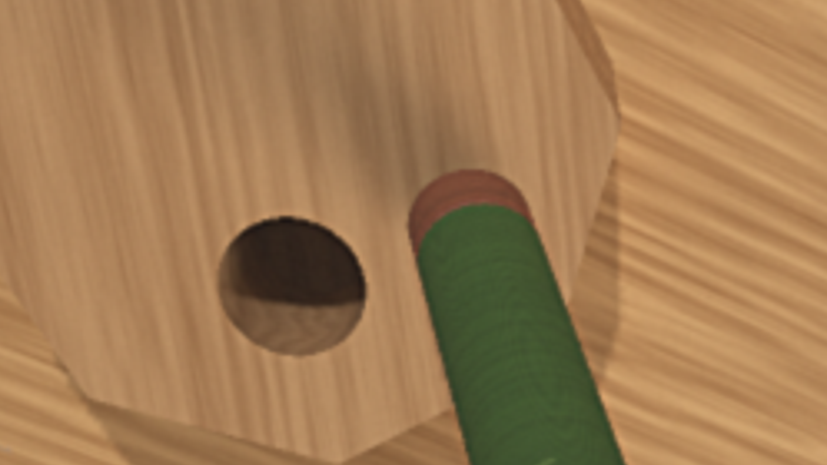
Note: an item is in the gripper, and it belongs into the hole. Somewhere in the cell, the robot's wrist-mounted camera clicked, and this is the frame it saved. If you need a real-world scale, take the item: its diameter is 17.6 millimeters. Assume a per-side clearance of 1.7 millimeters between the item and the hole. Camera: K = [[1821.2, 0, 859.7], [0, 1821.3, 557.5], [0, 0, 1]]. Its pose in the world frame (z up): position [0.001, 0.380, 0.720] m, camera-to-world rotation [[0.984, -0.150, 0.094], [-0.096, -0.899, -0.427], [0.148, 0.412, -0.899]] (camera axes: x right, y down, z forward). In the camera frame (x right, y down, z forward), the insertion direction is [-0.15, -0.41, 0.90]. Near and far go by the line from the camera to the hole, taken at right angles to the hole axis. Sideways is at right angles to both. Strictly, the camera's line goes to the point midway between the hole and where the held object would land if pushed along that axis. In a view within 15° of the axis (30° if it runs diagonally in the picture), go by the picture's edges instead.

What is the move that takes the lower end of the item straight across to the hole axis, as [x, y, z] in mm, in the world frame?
[-27.3, -7.3, 0.0]
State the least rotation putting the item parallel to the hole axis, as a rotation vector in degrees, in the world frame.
[-15, -8, 0]
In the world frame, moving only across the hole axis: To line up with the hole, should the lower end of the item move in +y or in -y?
-y
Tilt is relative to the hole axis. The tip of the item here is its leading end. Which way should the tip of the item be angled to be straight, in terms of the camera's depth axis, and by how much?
Away from the camera, 9°
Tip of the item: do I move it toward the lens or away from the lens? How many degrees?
Away from the lens, 9°
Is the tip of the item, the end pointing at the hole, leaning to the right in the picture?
No
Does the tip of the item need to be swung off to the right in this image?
Yes.
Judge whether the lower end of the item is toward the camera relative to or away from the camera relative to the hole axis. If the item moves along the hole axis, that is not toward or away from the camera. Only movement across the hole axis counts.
toward
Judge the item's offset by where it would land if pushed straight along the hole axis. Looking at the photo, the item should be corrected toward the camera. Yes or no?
No
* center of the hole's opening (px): [292, 287]
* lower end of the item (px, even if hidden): [468, 221]
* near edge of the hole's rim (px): [314, 221]
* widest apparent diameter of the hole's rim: 152 px
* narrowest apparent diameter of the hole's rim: 136 px
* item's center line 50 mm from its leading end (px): [530, 412]
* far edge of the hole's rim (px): [271, 351]
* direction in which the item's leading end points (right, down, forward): [-0.31, -0.61, 0.73]
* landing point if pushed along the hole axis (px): [470, 214]
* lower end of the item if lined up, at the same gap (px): [288, 296]
